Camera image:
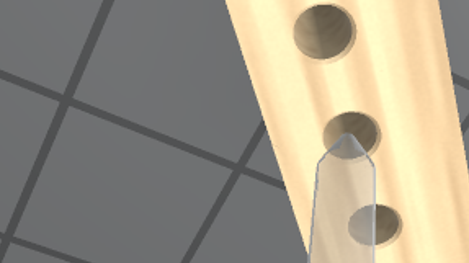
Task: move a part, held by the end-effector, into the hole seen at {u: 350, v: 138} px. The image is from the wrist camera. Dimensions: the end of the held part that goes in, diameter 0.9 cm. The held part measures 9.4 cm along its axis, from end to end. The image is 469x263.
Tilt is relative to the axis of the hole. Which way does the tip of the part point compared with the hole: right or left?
Right
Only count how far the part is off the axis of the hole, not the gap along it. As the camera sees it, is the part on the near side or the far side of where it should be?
the near side
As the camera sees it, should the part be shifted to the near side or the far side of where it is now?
the far side
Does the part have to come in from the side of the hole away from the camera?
No
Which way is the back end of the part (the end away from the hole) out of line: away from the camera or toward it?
Away from the camera
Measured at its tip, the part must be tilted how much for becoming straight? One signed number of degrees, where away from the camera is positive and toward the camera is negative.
+4°
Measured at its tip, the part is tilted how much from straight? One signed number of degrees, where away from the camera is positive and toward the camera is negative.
-4°
